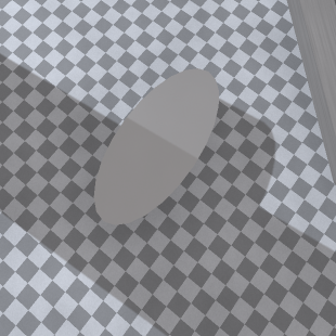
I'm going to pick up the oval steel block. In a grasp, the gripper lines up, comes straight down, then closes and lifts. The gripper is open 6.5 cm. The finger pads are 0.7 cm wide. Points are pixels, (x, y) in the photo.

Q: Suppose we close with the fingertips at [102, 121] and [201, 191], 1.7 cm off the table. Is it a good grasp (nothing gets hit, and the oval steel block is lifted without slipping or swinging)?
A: Yes.
